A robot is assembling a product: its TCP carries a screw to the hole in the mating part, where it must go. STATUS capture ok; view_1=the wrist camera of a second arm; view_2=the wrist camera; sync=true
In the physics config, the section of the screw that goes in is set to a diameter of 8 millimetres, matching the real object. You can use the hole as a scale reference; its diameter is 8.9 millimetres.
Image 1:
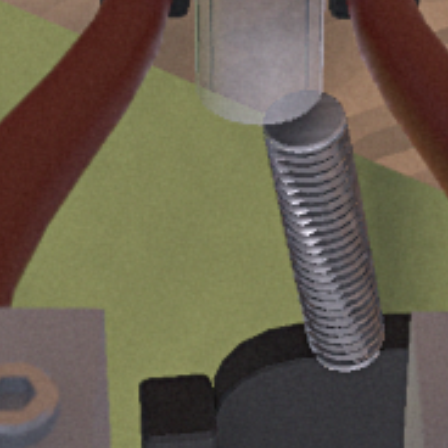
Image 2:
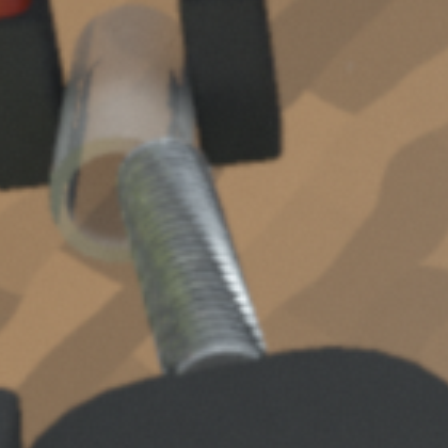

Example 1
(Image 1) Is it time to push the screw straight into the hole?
No. Tilt the screw's rear end 9 degrees to the left and 5 degrees nearer to the camera, pivoting on its tip. Move the screw 4.1 mm to the left and 2.4 mm further from the camera. Then slide it straight in.

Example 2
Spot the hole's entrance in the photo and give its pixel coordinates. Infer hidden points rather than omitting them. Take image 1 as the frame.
(259, 84)

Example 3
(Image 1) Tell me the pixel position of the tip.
(303, 117)

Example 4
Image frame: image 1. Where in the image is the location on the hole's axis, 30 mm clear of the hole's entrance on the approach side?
(258, 327)

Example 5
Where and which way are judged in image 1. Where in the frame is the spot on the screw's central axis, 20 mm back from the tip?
(333, 268)

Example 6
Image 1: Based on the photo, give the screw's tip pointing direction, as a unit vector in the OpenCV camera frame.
[-0.17, -0.83, -0.53]

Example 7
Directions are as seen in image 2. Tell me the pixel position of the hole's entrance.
(119, 200)

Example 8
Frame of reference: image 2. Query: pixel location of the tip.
(162, 178)

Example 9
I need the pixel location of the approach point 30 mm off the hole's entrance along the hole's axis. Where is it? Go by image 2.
(98, 388)

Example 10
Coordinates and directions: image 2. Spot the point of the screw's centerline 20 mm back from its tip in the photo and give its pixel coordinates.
(199, 311)

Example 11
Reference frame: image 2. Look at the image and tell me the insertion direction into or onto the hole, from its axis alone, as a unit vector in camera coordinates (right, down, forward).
[0.02, -0.48, 0.88]

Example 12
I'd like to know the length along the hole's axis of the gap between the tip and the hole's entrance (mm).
1.8

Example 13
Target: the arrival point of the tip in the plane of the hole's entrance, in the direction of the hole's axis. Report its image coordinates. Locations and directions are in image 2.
(163, 168)

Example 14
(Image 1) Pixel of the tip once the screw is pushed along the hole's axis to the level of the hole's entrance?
(303, 101)

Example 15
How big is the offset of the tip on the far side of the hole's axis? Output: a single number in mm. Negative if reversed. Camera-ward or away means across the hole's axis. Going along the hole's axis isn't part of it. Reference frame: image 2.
-3.3

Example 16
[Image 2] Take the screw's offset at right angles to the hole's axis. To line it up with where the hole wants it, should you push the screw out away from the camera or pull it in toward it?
Push out
